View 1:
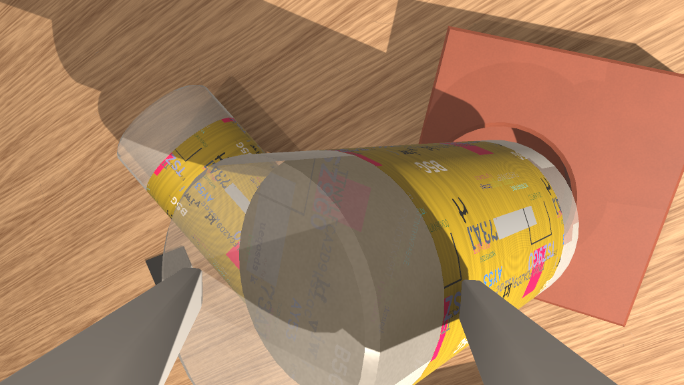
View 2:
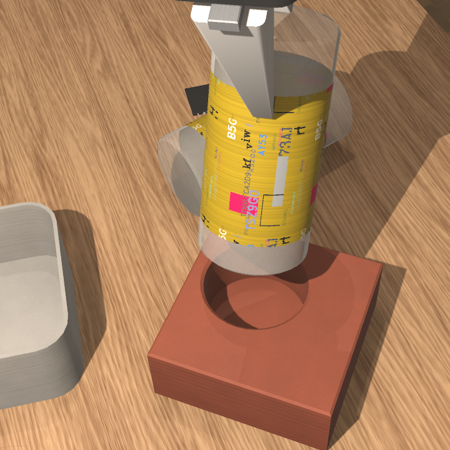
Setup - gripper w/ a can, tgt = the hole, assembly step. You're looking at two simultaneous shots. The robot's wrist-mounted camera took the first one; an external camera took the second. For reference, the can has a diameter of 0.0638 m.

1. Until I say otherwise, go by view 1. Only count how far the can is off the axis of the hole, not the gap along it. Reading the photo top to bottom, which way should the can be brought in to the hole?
Toward the top
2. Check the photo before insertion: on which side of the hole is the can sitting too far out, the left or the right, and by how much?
The right, 1.5 mm
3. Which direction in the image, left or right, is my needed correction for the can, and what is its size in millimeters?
Left, 1.5 mm
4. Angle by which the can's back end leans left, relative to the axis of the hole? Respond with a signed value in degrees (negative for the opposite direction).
20
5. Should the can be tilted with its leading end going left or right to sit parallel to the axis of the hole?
Left
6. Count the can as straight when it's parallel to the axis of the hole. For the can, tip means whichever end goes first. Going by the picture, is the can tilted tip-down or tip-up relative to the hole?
tip-down
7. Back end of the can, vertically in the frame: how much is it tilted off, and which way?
3°, up
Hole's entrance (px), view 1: [496, 197]
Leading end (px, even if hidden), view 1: [496, 220]
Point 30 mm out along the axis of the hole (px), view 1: [493, 211]
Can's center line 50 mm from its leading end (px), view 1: [437, 240]
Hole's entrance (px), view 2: [255, 282]
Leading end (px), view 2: [252, 245]
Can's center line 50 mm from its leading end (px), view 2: [261, 170]
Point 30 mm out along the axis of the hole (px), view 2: [255, 252]
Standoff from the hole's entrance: 38.3 mm
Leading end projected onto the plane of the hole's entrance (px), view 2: [253, 283]
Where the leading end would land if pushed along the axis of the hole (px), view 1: [499, 201]
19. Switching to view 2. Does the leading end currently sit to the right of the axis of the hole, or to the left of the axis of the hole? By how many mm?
Left, 1.7 mm
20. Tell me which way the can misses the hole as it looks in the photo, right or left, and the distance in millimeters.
Left, 1.7 millimeters
